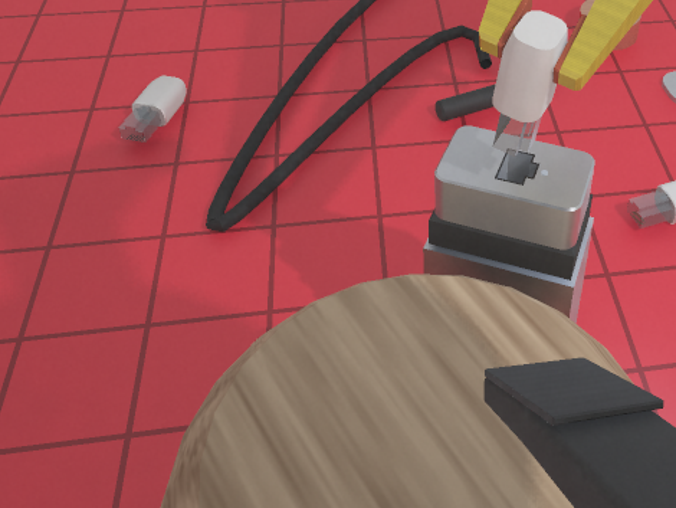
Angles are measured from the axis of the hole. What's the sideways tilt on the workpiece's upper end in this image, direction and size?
Right, 7°
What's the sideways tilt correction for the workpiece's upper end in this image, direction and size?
Left, 7°
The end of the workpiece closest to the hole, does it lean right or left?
It leans left.
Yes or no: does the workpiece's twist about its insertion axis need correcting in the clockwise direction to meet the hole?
No
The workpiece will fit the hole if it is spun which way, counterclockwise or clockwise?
counterclockwise
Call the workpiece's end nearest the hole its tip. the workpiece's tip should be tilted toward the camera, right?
yes
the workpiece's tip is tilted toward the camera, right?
no
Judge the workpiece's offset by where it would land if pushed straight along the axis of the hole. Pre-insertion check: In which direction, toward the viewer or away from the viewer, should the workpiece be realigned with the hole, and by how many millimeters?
Away from the viewer, 5.1 mm
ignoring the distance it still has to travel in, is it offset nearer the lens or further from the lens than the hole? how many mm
nearer the lens, 5.1 mm
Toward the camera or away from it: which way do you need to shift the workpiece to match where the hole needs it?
Away
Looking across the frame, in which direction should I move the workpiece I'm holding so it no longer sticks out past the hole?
To the right.
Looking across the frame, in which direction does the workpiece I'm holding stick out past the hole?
To the left.
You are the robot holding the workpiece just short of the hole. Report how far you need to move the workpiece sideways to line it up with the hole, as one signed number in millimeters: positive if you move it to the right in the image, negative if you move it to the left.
+1.3 mm
